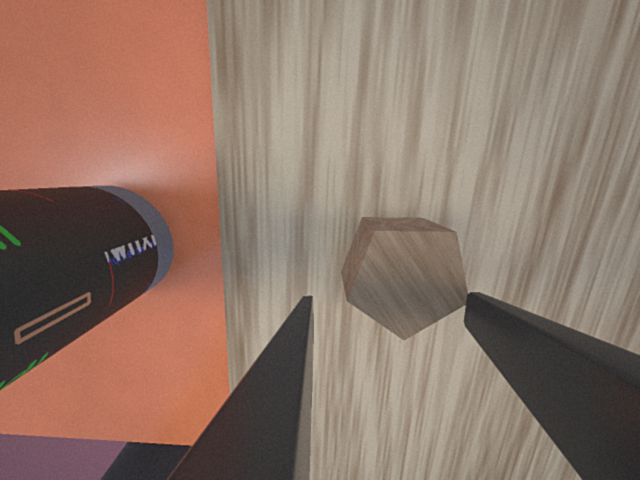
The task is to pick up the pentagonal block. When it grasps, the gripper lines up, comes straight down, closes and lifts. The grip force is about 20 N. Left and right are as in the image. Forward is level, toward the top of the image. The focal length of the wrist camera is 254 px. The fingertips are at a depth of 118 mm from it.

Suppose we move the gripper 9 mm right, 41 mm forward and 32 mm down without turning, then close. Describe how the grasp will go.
It's held firmly, and lifts cleanly.
